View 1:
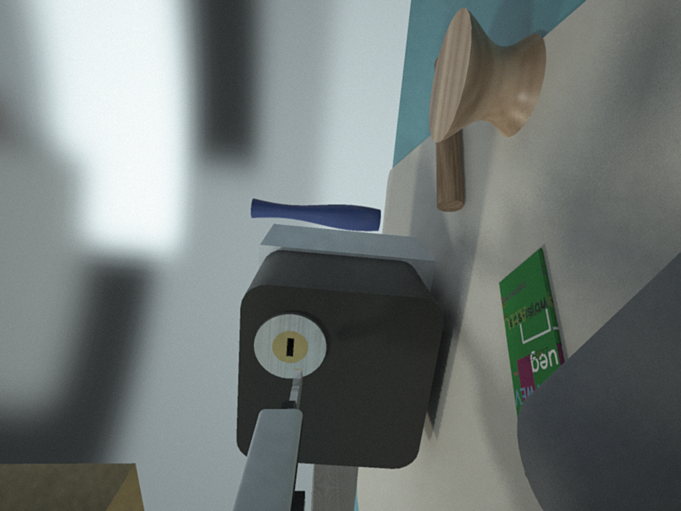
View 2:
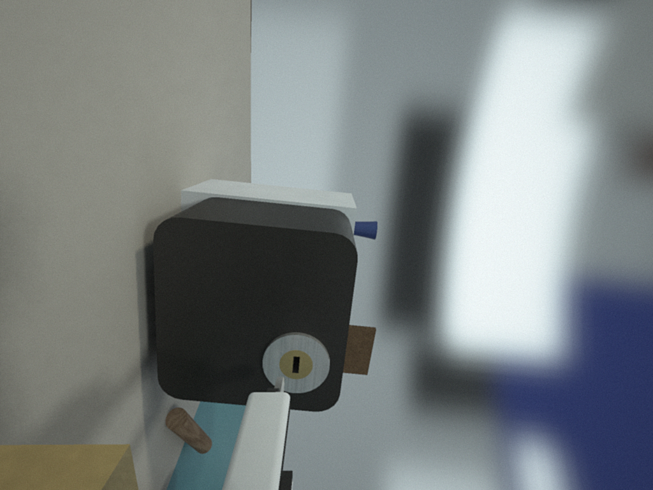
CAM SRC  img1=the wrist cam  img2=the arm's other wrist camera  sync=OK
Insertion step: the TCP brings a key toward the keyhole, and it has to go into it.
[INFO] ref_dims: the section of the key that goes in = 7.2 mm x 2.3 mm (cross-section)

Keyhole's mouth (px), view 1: (290, 347)
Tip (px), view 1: (299, 371)
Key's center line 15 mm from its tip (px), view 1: (293, 406)
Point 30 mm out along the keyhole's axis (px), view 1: (279, 399)
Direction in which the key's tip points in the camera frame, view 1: [0.01, -0.44, 0.90]
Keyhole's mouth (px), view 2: (296, 364)
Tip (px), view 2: (281, 382)
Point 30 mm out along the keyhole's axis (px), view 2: (287, 421)
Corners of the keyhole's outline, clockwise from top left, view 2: (293, 356), (300, 356), (298, 373), (292, 372)
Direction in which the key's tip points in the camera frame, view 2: [-0.03, -0.12, 0.99]
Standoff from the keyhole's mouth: 12.9 mm
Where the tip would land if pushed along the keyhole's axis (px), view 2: (285, 361)
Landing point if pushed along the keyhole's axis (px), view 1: (301, 351)
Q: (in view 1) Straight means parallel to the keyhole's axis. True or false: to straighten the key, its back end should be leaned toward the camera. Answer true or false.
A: true
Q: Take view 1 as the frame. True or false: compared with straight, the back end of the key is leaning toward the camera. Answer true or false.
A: false
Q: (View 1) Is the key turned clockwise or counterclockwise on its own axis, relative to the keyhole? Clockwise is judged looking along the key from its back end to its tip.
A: Counterclockwise
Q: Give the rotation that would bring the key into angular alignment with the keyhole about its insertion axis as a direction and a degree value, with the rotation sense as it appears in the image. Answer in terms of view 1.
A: clockwise 6 deg
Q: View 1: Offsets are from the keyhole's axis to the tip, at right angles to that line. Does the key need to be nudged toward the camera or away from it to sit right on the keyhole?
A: Toward it
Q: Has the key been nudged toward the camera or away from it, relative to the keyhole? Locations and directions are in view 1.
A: Away from it
